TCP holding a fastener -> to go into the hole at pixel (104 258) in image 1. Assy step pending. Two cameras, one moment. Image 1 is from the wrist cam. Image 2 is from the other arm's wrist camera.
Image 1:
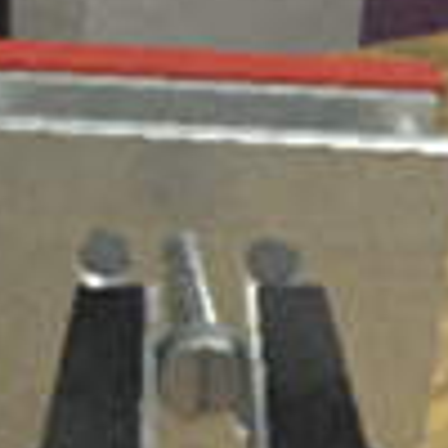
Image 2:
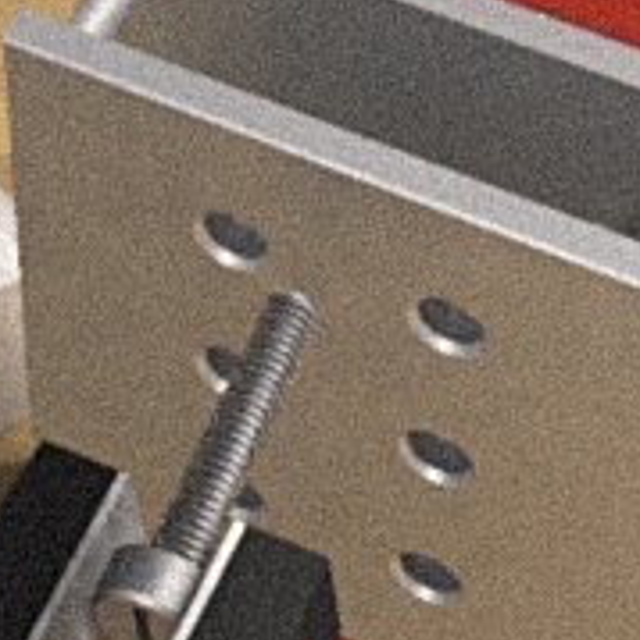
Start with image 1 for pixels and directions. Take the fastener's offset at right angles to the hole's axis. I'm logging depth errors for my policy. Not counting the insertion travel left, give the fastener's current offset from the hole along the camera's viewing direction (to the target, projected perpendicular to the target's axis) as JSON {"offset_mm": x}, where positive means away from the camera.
{"offset_mm": -4.2}
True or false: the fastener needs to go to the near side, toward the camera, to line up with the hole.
False
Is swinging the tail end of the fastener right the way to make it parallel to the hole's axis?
no
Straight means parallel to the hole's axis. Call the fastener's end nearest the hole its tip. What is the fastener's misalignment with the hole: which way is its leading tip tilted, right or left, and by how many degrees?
Left, 3 degrees
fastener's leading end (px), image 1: (180, 251)
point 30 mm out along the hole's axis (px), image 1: (99, 347)
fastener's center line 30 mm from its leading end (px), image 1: (197, 352)
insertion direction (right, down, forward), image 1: [-0.02, -0.44, 0.90]
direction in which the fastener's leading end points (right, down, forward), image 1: [-0.07, -0.48, 0.88]
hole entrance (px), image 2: (231, 241)
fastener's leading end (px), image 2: (294, 306)
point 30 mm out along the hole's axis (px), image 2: (99, 468)
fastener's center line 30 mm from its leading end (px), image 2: (177, 558)
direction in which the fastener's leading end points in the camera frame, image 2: [0.37, -0.63, 0.68]
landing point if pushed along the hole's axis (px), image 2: (325, 251)
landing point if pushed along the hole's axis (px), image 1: (179, 232)
